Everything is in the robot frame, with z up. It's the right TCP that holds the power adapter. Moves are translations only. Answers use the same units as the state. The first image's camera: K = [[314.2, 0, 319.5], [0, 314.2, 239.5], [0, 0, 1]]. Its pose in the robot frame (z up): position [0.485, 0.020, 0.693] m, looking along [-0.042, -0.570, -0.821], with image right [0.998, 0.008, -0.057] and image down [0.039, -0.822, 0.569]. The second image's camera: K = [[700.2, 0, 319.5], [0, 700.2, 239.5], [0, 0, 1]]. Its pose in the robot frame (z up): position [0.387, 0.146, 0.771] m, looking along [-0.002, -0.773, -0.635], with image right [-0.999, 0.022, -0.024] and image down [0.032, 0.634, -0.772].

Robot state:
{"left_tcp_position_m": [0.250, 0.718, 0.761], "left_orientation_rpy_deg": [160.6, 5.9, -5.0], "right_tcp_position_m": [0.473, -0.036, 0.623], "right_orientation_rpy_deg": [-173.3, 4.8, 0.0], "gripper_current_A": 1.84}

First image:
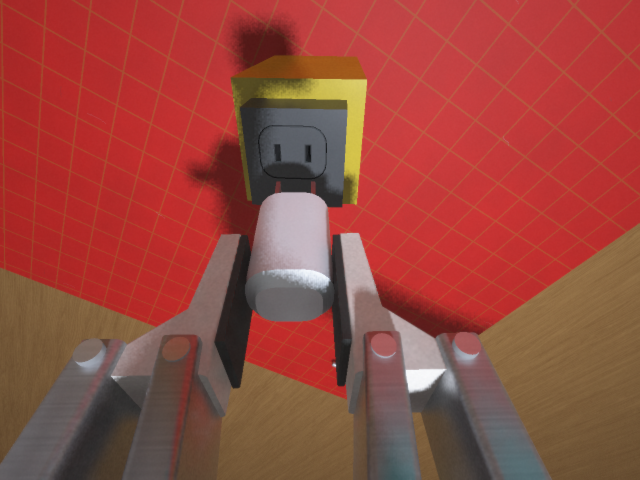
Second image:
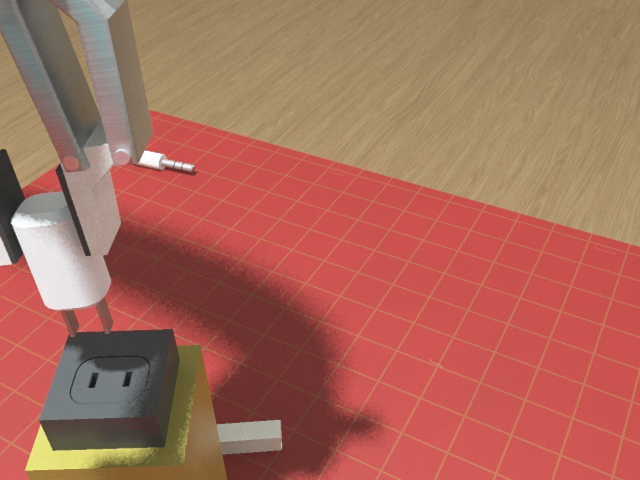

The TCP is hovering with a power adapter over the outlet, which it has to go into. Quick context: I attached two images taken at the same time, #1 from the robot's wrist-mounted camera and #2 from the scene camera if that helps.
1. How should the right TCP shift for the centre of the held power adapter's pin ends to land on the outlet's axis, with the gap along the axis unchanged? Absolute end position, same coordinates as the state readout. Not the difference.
[0.469, -0.030, 0.623]
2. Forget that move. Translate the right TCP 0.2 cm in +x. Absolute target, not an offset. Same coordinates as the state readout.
[0.475, -0.036, 0.623]
